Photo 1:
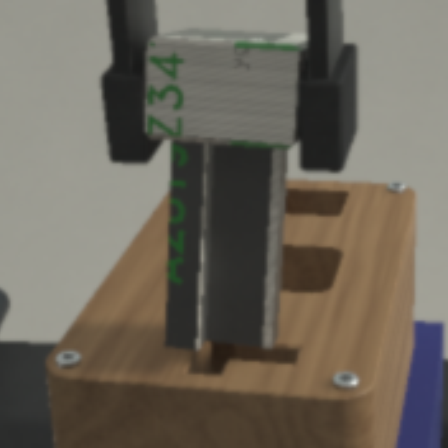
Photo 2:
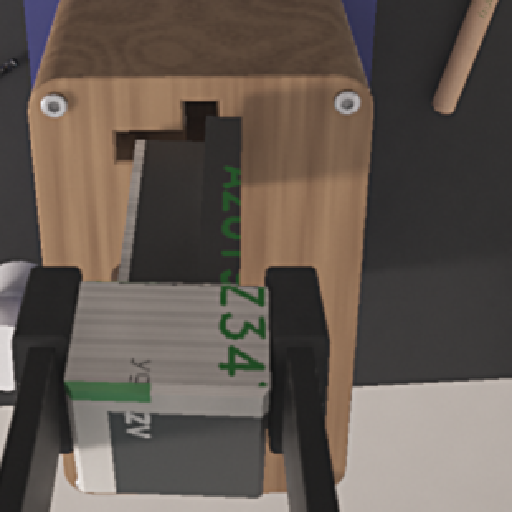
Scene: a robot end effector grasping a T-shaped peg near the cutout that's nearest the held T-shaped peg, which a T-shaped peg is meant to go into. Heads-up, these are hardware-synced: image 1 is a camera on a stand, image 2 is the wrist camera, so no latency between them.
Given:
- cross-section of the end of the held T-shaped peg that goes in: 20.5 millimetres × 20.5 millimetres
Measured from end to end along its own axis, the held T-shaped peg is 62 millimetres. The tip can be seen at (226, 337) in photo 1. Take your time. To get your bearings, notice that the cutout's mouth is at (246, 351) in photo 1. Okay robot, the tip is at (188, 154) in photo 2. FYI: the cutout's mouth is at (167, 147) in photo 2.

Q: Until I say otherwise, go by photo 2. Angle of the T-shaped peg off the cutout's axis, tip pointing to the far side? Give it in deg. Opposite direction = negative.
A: -10
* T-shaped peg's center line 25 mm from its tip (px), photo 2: (181, 253)
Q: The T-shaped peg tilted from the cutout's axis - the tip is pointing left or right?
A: Right
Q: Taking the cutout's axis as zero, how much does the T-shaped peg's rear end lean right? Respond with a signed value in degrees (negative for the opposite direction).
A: -2
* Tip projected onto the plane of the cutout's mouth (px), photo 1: (226, 350)
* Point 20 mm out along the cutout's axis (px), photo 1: (243, 263)
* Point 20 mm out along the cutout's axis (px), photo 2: (164, 207)
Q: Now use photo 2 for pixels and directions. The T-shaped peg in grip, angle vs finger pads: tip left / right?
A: Right
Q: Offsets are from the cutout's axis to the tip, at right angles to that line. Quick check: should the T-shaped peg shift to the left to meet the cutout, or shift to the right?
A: It should shift to the left.
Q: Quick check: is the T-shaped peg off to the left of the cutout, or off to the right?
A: It's off to the right.
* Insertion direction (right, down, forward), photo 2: [0.00, -0.43, 0.90]
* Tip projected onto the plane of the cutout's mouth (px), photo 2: (188, 146)
